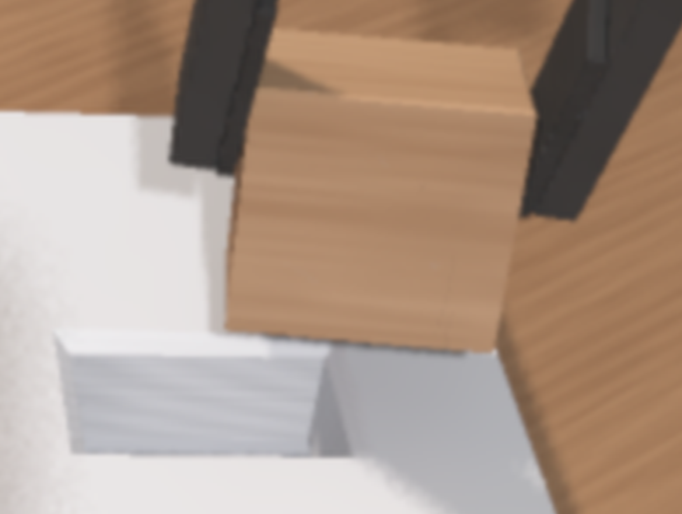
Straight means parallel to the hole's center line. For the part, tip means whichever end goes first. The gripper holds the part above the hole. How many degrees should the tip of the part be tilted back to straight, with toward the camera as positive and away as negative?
-9°

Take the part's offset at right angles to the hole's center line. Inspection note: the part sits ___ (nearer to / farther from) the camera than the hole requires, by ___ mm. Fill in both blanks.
Farther from, 8.0 mm

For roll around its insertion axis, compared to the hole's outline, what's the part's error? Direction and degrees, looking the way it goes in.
Clockwise 10°

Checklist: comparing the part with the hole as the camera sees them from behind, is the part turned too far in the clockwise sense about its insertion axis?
Yes

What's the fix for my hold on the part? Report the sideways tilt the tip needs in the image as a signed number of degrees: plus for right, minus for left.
-3°

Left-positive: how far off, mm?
-13.9 mm
